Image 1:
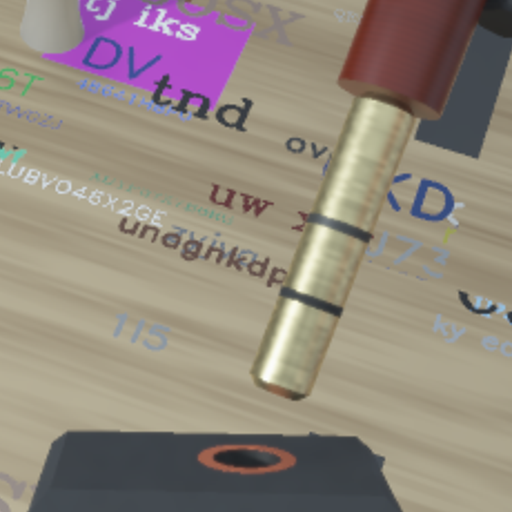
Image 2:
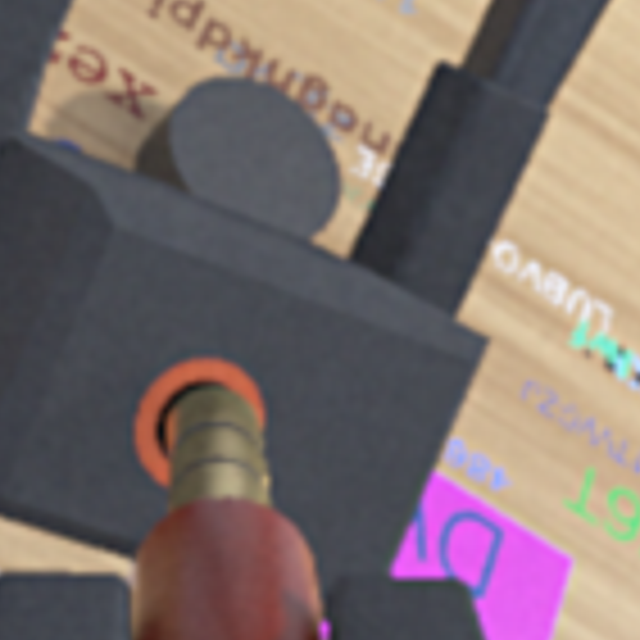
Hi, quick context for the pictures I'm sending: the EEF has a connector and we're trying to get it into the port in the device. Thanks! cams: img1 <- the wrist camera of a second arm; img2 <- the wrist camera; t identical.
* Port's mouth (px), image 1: x=246, y=458
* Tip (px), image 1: x=276, y=393
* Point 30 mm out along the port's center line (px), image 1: x=257, y=154
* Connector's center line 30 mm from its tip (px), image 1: x=388, y=100
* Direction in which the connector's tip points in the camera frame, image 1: [-0.35, 0.93, 0.10]
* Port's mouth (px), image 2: x=199, y=425
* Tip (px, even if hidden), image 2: x=213, y=427
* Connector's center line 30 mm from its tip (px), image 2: x=223, y=582
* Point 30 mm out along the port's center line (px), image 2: x=382, y=567
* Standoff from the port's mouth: 7 mm
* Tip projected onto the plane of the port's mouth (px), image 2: x=176, y=398
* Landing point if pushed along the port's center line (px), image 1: x=273, y=462

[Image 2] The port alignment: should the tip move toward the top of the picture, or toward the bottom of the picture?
Down

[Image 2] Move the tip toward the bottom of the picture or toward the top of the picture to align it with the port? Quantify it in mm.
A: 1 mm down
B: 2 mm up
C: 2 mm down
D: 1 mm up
C

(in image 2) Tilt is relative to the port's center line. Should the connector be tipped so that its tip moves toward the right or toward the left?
Its tip should move toward the left.

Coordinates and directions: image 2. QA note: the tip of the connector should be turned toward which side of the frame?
Left

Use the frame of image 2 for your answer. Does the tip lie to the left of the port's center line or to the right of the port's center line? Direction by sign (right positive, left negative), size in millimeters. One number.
-2

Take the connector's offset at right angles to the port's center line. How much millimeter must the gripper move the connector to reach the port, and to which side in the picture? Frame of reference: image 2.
2 mm to the right
